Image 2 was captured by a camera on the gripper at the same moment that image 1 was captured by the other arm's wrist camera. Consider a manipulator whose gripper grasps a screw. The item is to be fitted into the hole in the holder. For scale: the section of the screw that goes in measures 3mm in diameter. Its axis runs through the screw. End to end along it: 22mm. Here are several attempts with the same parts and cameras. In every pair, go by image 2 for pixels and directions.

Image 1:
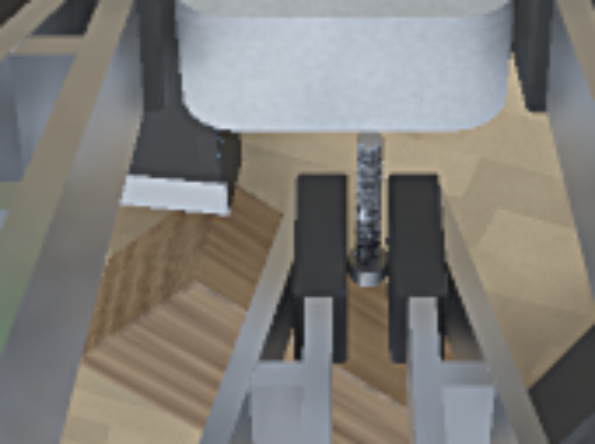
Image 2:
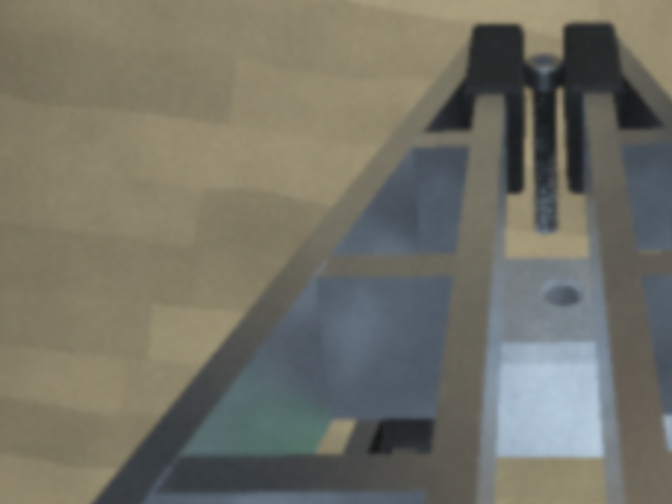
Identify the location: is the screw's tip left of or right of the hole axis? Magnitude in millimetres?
left, 1.9 mm
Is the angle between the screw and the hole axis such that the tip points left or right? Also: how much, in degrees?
0.0°
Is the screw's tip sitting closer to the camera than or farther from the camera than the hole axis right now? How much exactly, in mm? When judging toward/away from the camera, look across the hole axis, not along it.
closer, 0.9 mm
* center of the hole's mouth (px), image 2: x=562, y=291
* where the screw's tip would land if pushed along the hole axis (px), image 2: x=547, y=296
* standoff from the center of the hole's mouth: 10.0 mm

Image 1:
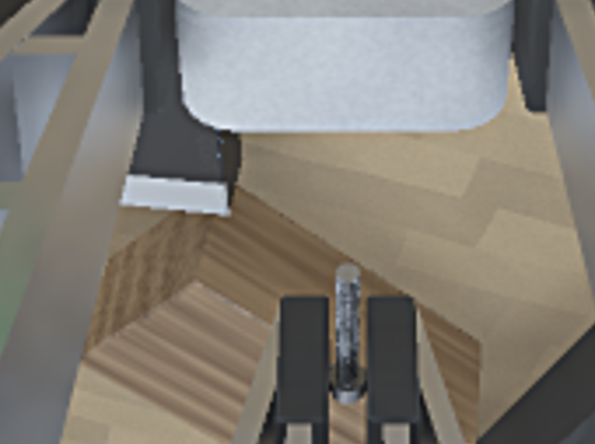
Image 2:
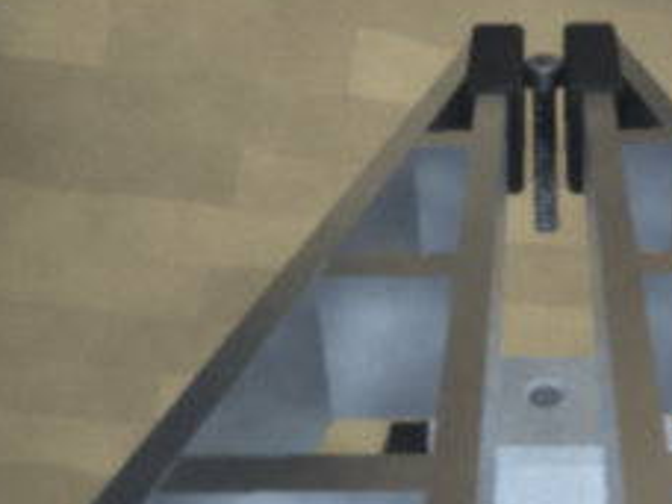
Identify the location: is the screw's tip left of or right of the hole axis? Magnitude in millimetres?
right, 0.5 mm
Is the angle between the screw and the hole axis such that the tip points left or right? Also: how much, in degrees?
0.0°
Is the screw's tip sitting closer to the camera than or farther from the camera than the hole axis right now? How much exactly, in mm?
closer, 3.8 mm
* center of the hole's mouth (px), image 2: x=544, y=392
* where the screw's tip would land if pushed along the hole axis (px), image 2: x=549, y=412
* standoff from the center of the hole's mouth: 28.9 mm

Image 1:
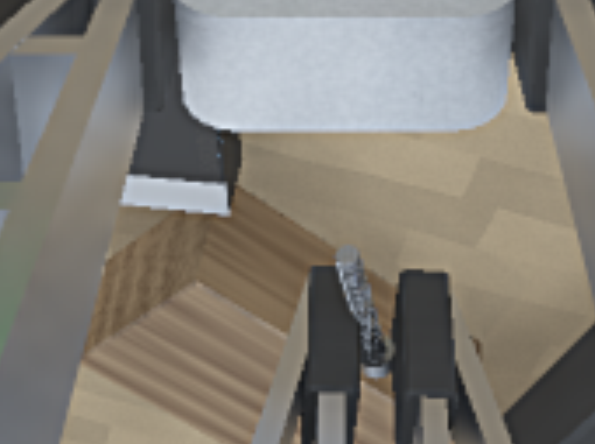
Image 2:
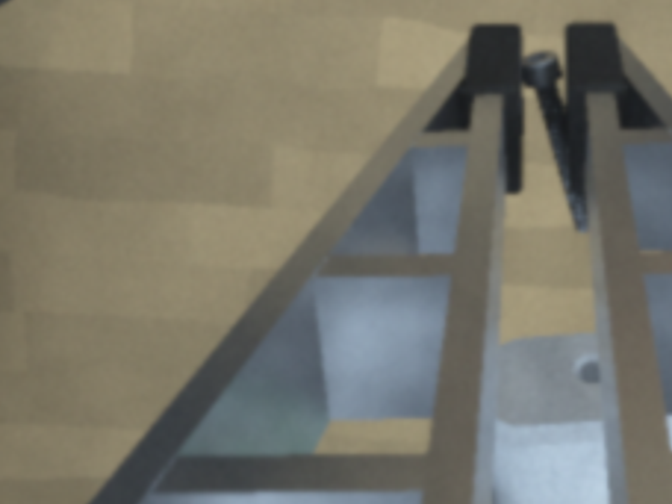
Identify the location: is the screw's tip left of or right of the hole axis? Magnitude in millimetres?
right, 0.6 mm
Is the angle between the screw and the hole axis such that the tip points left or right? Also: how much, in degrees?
right, 10.2°
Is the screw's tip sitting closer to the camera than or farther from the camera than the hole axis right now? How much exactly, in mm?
closer, 4.4 mm
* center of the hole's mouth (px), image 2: x=594, y=368
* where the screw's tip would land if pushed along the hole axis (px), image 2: x=600, y=390
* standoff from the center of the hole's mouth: 25.2 mm

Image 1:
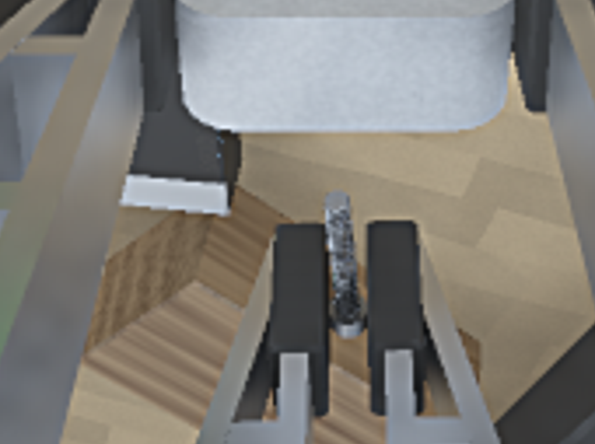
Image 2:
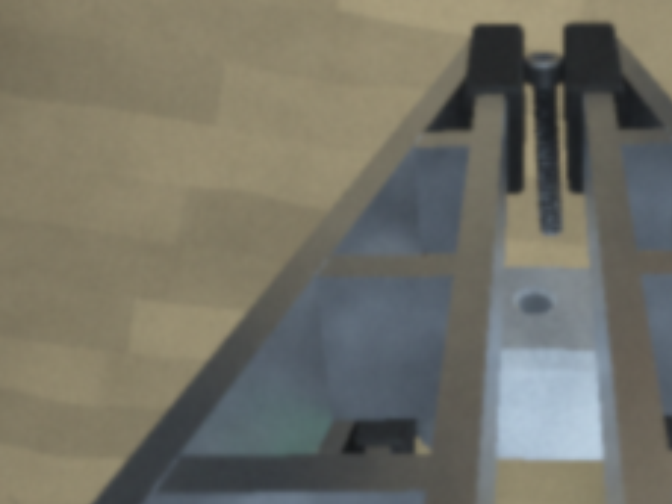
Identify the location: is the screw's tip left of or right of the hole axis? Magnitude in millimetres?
right, 1.8 mm
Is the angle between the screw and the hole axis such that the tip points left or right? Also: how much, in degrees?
right, 3.7°
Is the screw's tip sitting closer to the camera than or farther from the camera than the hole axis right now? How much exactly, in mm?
closer, 5.6 mm
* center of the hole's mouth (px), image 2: x=534, y=300
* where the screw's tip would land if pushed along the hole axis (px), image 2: x=548, y=327
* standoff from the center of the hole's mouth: 14.6 mm

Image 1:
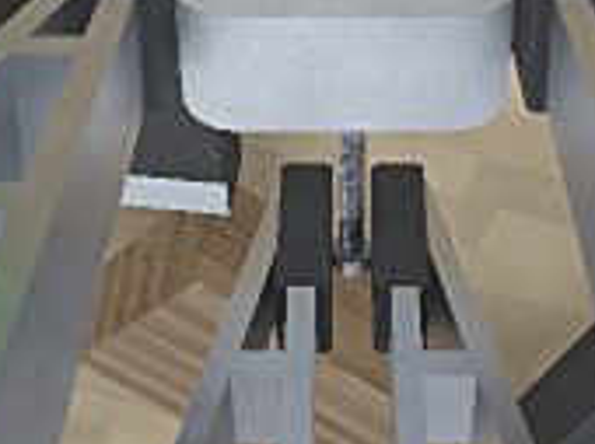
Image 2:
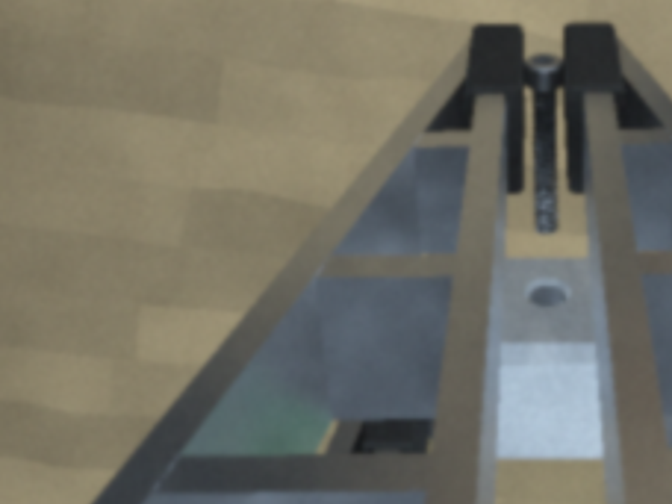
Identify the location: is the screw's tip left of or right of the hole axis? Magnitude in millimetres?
0.0 mm
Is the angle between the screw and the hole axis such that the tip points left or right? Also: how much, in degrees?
0.0°
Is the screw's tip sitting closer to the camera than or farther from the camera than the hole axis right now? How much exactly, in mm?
0.0 mm
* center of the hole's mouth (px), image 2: x=547, y=291
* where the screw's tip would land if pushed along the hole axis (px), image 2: x=547, y=291
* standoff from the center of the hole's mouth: 9.3 mm

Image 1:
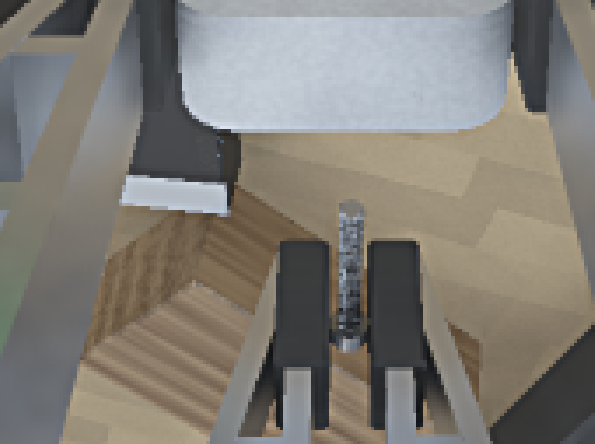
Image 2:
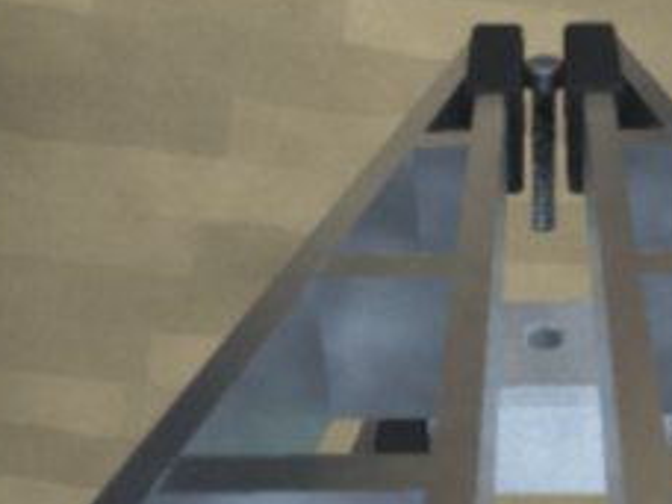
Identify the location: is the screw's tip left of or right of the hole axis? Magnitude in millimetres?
right, 0.1 mm
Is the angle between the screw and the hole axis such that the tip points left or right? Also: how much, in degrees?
left, 0.8°
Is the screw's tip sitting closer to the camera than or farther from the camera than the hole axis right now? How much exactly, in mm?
closer, 3.1 mm
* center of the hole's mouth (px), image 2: x=544, y=334
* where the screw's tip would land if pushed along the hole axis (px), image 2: x=545, y=350
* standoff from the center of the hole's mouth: 18.8 mm
